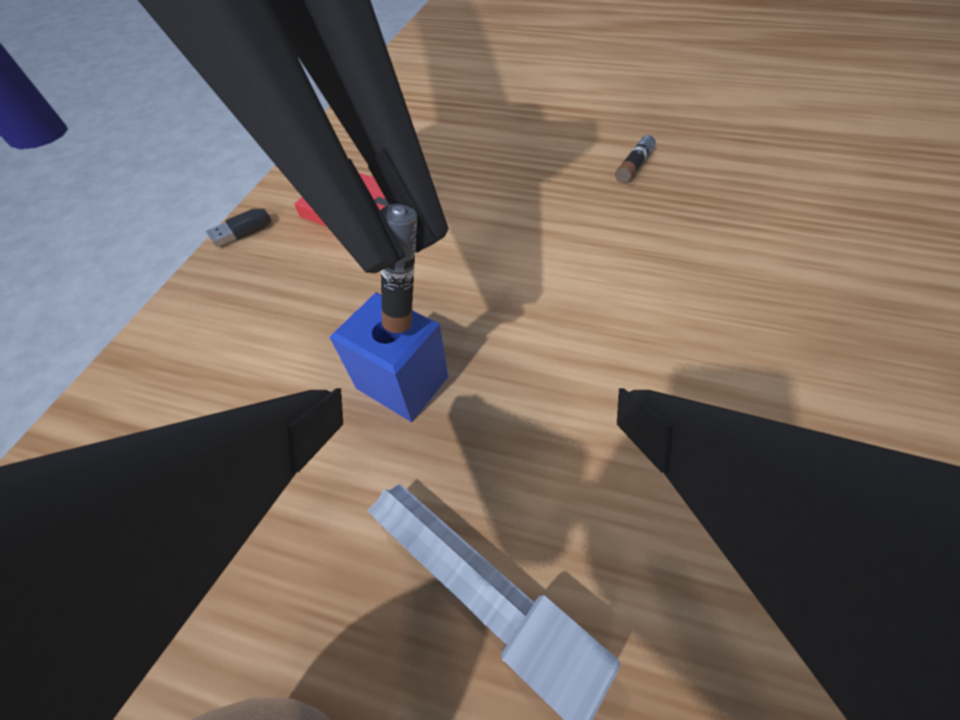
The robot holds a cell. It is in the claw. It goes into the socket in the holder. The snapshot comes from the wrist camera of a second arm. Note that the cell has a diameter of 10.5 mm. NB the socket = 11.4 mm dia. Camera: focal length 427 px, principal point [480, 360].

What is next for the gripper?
Swing the cell's back end 12° to the left and 3° toward the viewer, pivoting on its bottom. Move the cell 4.2 mm to the left and 1.9 mm away from the viewer. Then slide it straight in.
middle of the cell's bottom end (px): [396, 323]
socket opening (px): [387, 331]
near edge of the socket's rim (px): [390, 343]
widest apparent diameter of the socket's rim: 31 px
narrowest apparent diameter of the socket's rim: 24 px
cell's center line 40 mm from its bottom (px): [398, 225]
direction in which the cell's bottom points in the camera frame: [-0.16, 0.64, 0.75]
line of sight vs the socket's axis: 40°
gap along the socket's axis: 5.2 mm
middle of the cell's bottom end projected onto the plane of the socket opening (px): [399, 332]
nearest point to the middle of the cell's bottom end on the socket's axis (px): [384, 322]
